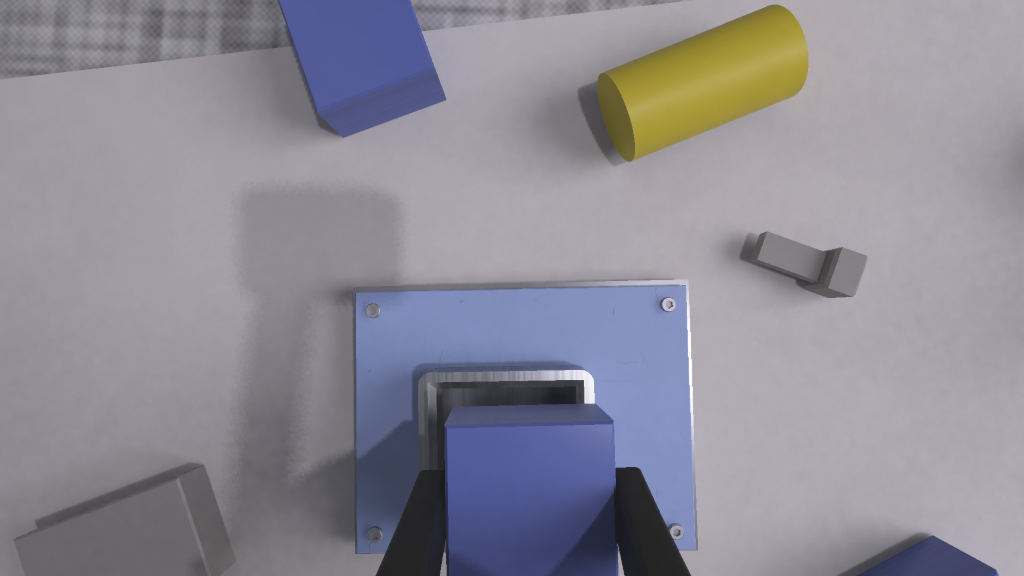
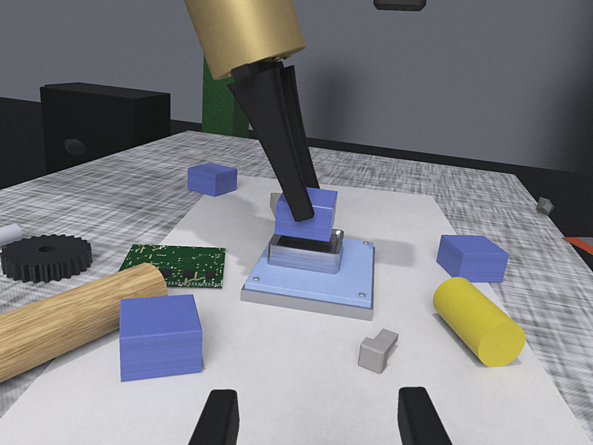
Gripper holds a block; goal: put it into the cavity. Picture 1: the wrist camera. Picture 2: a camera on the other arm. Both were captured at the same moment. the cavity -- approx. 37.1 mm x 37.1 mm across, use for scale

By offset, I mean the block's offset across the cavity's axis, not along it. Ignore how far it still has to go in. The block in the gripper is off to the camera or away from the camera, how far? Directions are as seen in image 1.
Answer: Away from the camera, 1 mm.
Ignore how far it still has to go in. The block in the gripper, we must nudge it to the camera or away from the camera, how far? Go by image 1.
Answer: To the camera, 1 mm.
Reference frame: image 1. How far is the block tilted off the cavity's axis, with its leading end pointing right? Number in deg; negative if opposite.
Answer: -3
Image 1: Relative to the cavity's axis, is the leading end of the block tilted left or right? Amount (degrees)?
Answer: Left, 3°
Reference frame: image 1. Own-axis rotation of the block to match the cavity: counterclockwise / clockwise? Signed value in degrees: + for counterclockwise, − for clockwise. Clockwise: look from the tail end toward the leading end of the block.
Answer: 0
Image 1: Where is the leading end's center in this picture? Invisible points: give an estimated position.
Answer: (526, 476)
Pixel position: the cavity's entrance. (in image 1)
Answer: (507, 460)
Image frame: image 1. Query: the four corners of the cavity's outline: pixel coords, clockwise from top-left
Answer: (435, 390), (576, 387), (580, 532), (437, 533)
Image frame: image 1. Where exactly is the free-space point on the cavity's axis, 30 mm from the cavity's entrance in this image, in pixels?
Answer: (502, 500)
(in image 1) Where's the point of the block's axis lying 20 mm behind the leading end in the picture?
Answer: (530, 505)
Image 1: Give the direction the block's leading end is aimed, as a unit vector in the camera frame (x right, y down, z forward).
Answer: [-0.02, 0.05, 1.00]
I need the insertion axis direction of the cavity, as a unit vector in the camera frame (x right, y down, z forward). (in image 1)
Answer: [0.03, 0.05, 1.00]
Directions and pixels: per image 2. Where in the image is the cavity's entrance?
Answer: (308, 237)
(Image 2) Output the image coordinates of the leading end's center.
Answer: (305, 228)
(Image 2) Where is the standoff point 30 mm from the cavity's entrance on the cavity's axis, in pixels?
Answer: (312, 194)
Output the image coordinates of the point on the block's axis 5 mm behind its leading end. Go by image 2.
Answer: (306, 221)
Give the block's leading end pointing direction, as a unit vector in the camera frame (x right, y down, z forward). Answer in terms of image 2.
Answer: [-0.08, 0.92, 0.38]
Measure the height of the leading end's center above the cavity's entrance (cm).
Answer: 0.8 cm
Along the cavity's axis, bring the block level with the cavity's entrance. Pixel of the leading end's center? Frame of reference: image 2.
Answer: (304, 239)
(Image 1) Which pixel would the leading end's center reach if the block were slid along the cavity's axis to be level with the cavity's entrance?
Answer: (526, 467)
